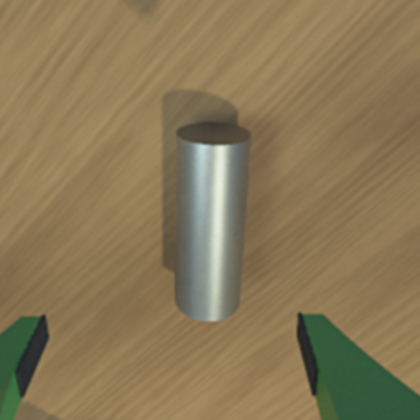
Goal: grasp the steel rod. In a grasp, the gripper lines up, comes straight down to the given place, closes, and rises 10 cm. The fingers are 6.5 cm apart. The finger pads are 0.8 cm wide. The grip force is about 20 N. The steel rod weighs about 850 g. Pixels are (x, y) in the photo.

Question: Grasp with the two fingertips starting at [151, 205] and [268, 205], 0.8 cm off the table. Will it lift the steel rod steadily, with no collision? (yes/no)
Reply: yes
